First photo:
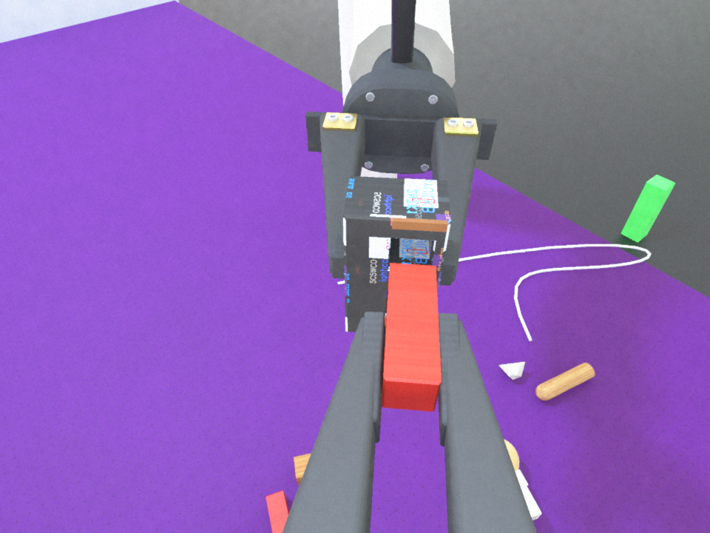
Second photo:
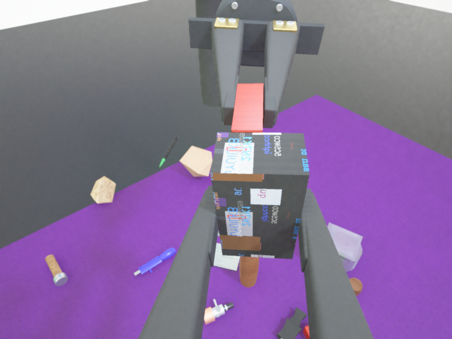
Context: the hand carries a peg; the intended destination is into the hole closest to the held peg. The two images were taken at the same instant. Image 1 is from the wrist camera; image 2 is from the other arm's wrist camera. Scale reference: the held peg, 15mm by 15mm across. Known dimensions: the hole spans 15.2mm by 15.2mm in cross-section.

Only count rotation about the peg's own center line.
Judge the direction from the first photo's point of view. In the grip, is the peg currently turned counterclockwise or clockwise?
clockwise

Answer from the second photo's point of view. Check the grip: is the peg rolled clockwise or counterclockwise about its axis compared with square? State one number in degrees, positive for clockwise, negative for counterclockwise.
-4

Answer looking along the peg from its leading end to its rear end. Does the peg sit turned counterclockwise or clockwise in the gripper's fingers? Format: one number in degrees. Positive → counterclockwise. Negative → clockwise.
4

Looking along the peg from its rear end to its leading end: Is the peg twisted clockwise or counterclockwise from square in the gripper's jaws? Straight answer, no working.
clockwise
